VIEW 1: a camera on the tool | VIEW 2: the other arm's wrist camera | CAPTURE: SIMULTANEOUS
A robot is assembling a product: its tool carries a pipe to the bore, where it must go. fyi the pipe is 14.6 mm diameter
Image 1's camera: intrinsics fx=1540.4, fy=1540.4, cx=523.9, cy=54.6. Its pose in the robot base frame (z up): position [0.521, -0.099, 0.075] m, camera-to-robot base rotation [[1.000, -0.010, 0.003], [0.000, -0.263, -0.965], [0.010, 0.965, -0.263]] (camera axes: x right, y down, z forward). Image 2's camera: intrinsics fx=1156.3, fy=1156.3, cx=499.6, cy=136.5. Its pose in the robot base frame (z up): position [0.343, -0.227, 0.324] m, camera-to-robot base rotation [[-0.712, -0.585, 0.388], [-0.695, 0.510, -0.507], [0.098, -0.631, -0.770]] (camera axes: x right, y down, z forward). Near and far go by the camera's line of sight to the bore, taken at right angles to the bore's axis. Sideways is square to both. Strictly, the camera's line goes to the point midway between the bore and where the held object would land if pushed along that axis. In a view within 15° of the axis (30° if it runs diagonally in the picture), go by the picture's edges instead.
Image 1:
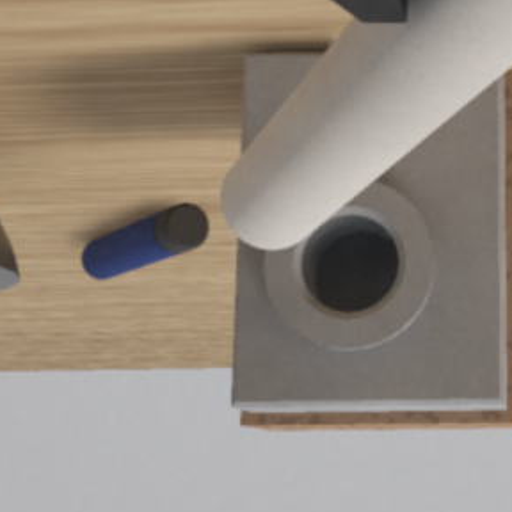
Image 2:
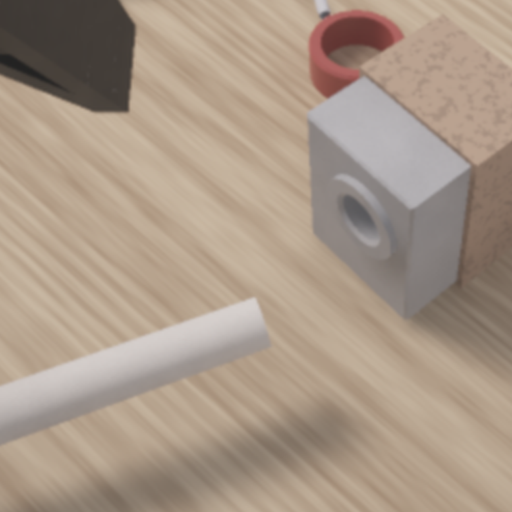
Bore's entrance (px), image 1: (349, 262)
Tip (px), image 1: (271, 199)
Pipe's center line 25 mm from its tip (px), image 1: (312, 158)
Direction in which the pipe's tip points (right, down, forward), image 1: [-0.36, 0.30, 0.89]
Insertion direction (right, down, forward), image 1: [0.00, 0.26, 0.96]
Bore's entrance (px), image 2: (358, 219)
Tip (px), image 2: (262, 322)
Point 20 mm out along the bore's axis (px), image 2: (305, 257)
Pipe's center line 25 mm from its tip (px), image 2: (174, 354)
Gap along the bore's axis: 41.0 mm
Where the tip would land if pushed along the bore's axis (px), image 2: (373, 240)
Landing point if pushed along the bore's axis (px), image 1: (309, 241)

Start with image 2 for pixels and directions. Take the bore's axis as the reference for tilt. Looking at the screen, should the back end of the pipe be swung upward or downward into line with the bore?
downward

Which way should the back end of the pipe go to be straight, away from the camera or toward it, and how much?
Toward the camera, 12.4 degrees.

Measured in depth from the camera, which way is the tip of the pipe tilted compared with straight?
Toward the camera
